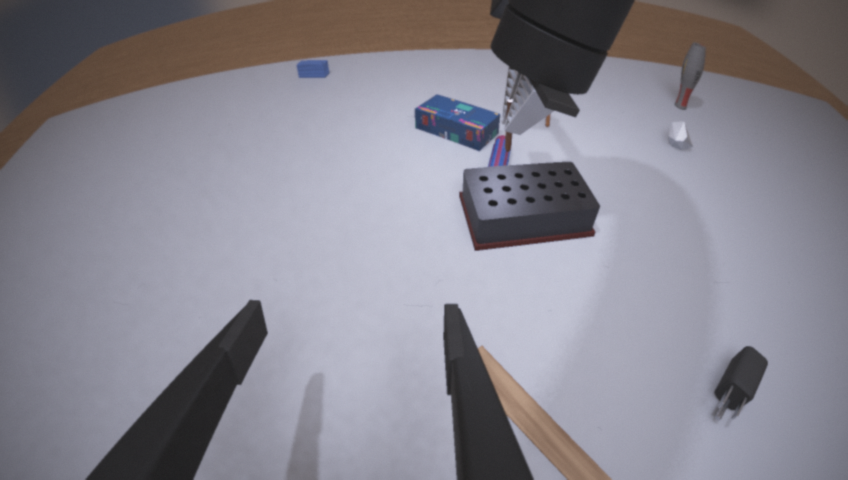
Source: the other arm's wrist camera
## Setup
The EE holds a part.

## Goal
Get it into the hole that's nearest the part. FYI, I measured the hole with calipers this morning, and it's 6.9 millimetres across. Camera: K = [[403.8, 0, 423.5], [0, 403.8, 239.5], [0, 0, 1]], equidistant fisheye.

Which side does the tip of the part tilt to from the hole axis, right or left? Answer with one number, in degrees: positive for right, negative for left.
3
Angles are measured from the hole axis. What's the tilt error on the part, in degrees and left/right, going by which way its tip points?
3° right
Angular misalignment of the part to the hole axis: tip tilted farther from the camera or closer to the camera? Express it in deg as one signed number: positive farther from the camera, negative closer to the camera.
-4
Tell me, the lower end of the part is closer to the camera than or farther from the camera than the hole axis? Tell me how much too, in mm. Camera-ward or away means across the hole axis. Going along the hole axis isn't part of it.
closer, 0.9 mm
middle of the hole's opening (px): x=501, y=177
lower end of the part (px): x=507, y=151
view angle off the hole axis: 53 deg
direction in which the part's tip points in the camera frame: [0.05, 0.74, 0.67]
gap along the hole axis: 25.1 mm
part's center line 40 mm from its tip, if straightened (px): x=513, y=102
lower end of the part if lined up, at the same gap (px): x=504, y=150
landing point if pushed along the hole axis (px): x=504, y=178
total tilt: 5 deg
